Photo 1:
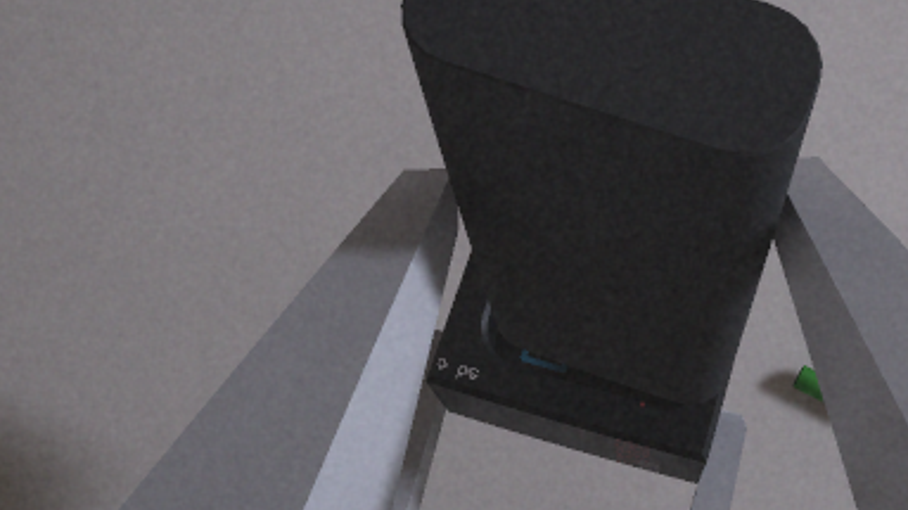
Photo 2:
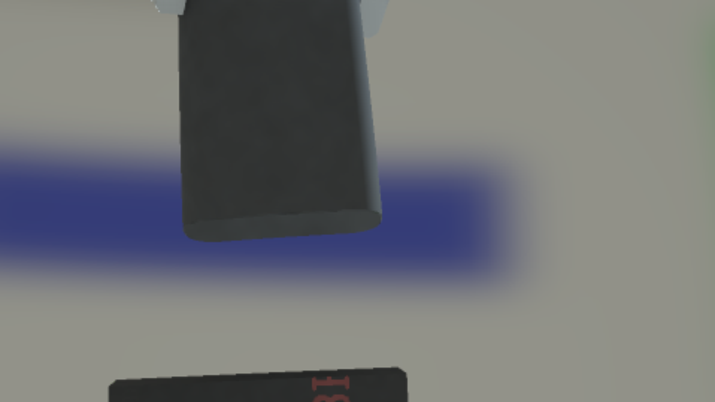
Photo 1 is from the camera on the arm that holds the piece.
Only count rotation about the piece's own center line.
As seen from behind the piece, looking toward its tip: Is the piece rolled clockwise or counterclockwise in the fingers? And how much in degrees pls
clockwise, 21.6 degrees

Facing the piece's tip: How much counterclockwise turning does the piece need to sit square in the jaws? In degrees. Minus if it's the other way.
-21.6

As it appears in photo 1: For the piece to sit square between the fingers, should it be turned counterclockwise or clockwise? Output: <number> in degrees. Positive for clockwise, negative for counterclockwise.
-21.6
